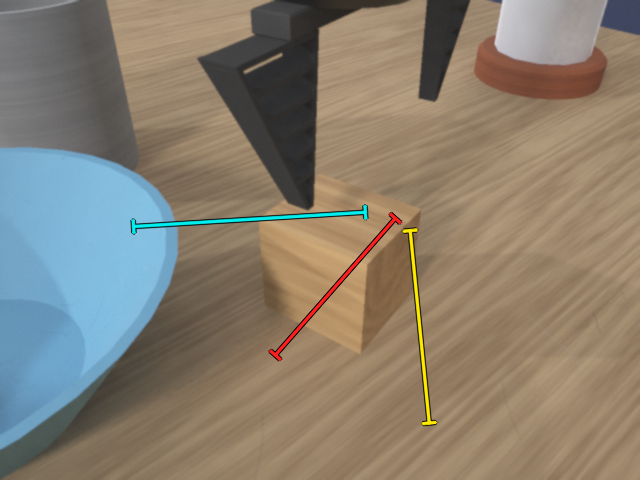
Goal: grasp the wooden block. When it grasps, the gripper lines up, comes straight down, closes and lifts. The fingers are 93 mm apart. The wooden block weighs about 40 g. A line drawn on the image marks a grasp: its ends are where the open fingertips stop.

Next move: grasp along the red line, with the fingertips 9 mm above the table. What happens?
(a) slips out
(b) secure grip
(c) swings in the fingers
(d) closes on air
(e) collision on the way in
b
